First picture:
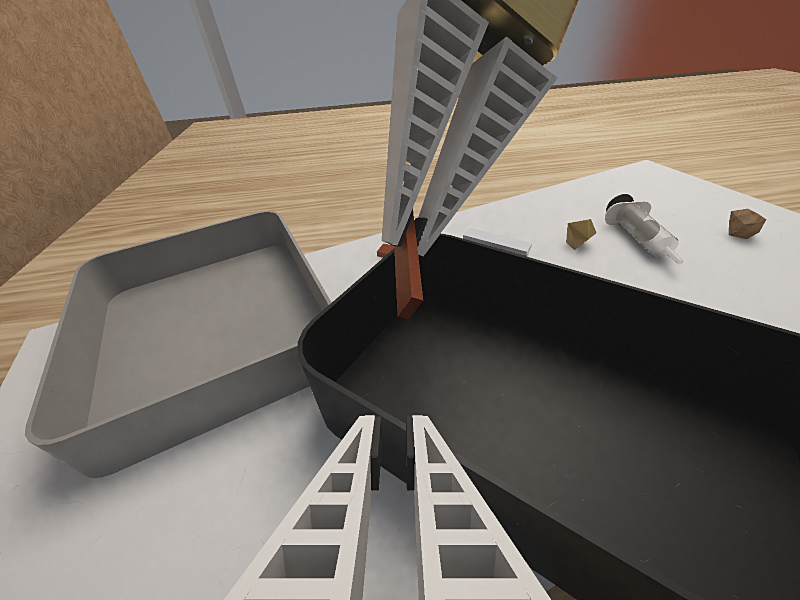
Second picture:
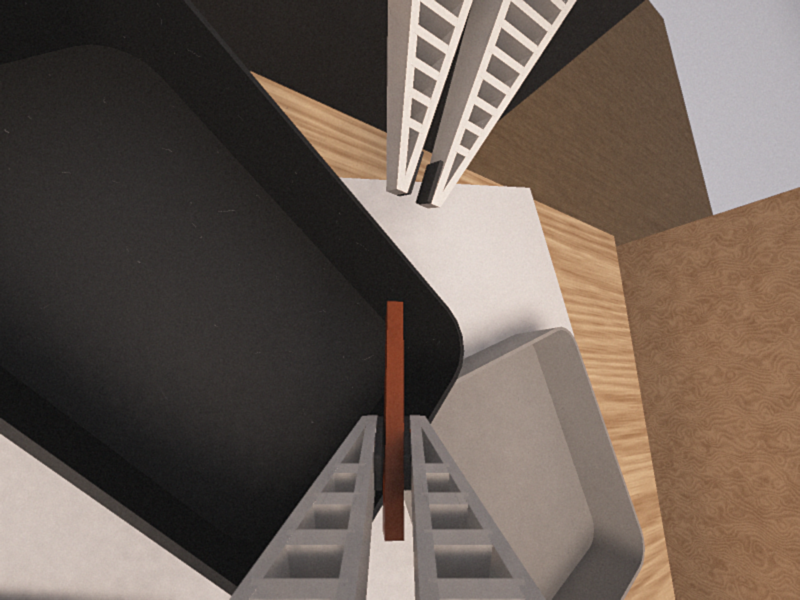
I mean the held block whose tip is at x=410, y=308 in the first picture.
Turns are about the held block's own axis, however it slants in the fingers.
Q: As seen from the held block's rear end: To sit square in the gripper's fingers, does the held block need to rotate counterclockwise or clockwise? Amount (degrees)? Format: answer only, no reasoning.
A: counterclockwise, 5°

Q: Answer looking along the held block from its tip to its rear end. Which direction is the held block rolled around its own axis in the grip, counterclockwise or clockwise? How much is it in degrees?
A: counterclockwise, 5°

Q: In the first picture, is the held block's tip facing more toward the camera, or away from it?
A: toward
